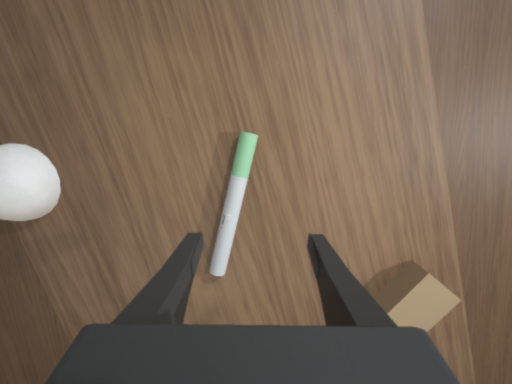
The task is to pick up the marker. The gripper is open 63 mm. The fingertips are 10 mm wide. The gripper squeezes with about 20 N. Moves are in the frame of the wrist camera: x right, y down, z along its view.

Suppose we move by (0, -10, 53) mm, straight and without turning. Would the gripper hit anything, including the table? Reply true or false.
false

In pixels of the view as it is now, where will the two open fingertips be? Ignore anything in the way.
(216, 214) and (294, 215)

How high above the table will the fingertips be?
44 mm

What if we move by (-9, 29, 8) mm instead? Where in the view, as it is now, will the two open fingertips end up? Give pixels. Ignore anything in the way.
(191, 281) and (291, 282)

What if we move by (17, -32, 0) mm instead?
(230, 186) and (335, 187)

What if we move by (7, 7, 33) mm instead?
(222, 240) and (307, 241)
